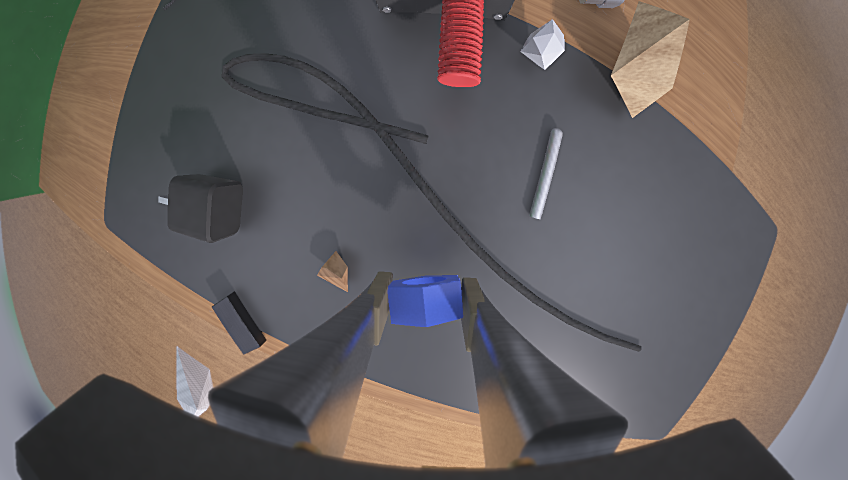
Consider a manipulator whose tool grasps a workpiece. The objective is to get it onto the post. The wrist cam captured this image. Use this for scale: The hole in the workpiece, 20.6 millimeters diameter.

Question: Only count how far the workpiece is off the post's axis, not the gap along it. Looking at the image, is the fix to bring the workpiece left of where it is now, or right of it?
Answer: The fix is to bring it right.
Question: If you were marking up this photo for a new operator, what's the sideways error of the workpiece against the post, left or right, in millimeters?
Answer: Left, 9.3 mm
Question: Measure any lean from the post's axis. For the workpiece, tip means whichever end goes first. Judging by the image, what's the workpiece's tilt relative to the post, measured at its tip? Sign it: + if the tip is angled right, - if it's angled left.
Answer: -10°
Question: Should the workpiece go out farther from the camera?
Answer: Yes
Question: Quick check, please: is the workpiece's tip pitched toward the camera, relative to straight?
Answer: No
